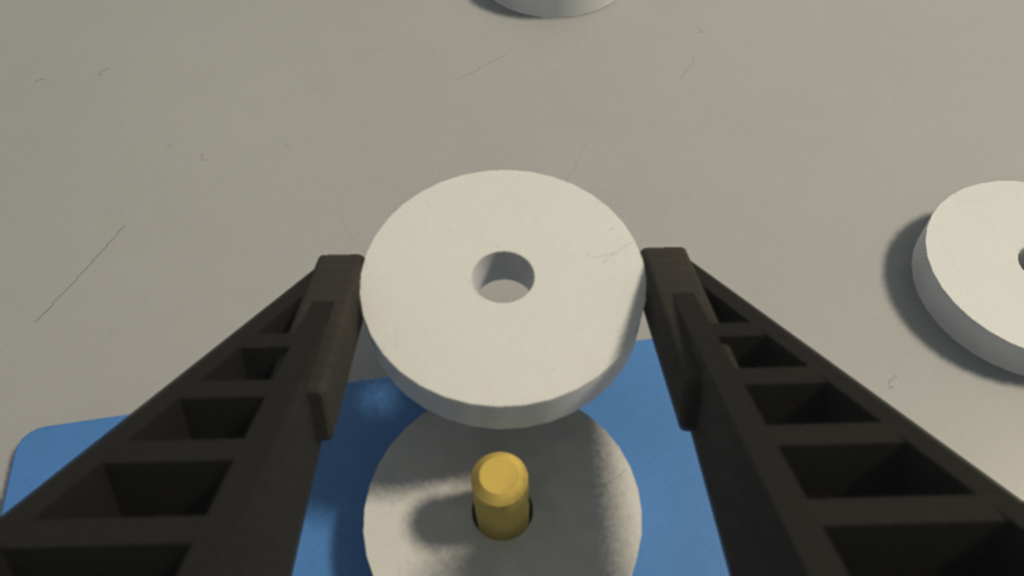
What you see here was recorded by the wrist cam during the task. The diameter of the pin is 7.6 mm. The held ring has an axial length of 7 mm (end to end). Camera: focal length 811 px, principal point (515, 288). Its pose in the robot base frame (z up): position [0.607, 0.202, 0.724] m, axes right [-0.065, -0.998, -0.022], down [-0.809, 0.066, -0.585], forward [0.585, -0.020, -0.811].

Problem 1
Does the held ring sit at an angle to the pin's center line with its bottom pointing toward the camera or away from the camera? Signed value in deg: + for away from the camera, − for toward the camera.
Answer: 2
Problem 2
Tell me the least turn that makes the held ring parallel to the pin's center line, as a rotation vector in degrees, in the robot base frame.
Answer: [-1, 2, 0]
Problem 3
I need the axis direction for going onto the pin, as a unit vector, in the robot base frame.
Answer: [0.00, 0.00, -1.00]
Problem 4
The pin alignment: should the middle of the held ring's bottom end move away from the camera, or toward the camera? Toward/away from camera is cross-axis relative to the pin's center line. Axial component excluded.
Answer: Toward
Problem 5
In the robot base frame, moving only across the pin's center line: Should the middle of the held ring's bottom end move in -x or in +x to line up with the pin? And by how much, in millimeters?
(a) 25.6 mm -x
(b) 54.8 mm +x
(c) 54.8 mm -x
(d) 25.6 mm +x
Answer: a
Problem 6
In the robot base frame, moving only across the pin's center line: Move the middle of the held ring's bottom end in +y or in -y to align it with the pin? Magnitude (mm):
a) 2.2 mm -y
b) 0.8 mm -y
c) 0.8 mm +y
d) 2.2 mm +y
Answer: d
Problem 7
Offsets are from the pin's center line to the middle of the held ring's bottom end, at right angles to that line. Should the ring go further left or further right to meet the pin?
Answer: left
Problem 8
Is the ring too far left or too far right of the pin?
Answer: right
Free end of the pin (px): (499, 475)
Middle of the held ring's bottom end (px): (503, 304)
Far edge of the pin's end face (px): (497, 456)
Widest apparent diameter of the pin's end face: 40 px
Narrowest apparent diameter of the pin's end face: 37 px
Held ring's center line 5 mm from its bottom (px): (503, 285)
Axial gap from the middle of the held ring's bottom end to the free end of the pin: 2.3 mm
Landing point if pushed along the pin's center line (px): (504, 313)
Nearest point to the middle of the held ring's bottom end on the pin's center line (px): (498, 467)
